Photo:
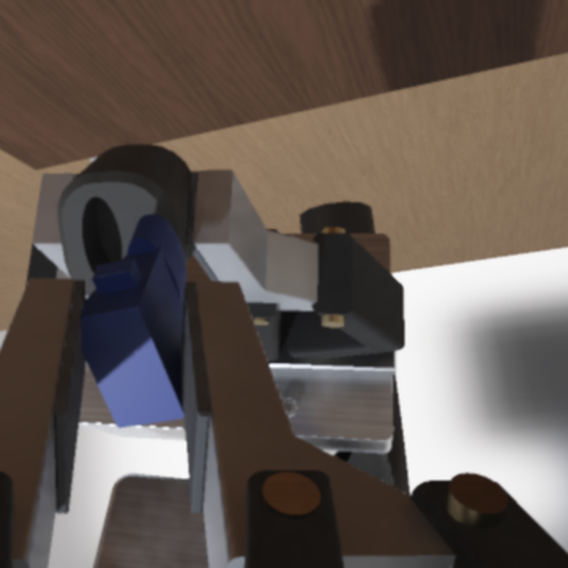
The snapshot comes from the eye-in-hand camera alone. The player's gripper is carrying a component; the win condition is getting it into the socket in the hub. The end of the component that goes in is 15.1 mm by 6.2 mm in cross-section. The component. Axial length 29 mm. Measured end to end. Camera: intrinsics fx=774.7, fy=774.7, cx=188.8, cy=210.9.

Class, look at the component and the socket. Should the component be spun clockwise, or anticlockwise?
clockwise

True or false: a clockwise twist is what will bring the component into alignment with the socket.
True

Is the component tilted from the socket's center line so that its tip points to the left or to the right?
Left

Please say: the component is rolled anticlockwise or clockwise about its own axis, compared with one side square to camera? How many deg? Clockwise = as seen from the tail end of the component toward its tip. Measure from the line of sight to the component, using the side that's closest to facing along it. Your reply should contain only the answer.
33.8° anticlockwise

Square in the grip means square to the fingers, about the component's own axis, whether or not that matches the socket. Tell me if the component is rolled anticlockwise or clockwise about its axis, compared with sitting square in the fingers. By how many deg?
21.5° anticlockwise

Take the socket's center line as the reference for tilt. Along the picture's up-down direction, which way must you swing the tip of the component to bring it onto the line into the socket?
Downward

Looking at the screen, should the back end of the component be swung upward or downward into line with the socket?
upward
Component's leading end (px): (165, 246)
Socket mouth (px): (102, 242)
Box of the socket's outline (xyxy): [81, 197, 122, 285]
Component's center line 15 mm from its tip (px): (148, 303)
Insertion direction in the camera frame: [0.21, -0.36, 0.91]
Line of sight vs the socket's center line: 30.3°
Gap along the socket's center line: 0.2 cm
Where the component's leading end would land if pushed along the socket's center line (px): (168, 242)
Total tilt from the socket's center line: 8.5°
